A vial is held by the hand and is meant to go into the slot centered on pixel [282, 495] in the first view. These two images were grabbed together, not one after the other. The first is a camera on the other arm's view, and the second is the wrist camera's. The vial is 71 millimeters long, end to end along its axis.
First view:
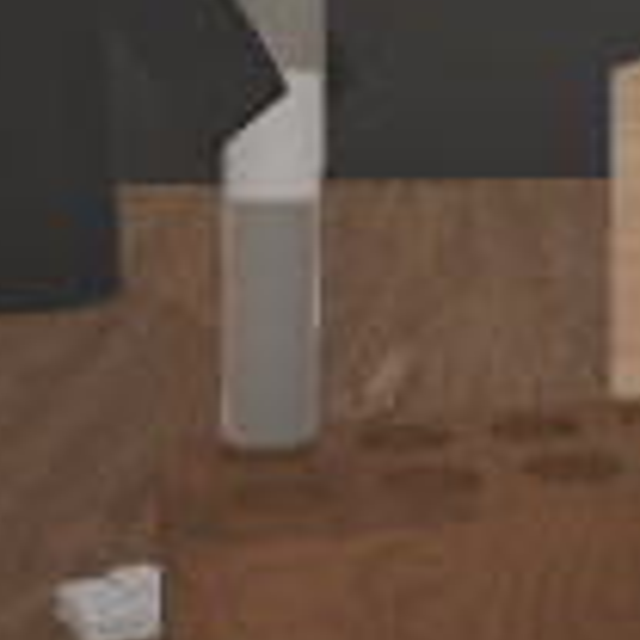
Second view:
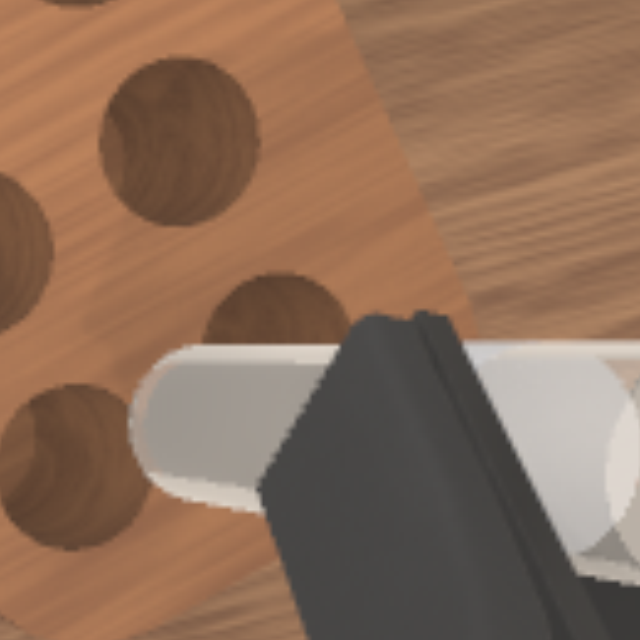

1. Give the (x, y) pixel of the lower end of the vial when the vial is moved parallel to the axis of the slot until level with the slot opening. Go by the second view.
(176, 418)
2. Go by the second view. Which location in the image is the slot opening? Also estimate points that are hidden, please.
(278, 356)
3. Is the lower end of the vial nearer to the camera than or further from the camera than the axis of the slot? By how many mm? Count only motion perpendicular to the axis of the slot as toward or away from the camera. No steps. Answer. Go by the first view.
11 mm further
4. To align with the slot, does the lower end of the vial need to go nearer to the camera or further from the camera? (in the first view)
Nearer
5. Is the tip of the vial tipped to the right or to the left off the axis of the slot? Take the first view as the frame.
Left
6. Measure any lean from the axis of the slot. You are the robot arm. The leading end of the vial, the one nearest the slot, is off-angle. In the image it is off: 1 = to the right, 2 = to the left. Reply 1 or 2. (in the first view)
2
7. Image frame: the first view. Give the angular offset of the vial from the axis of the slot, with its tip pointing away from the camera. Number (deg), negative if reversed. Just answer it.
-0.4
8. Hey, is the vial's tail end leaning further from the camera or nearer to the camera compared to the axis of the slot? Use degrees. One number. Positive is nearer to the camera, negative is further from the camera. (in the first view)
-0.4
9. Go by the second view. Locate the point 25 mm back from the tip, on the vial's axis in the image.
(331, 434)
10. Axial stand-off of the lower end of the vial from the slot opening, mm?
5 mm
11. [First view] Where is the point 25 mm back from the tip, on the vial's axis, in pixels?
(272, 266)
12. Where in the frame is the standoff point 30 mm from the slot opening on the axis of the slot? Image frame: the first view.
(277, 281)
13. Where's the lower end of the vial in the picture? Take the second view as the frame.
(199, 422)
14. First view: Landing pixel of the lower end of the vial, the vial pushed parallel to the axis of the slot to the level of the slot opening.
(270, 472)
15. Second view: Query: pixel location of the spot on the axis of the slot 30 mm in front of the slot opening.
(457, 371)
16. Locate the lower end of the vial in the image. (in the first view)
(269, 437)
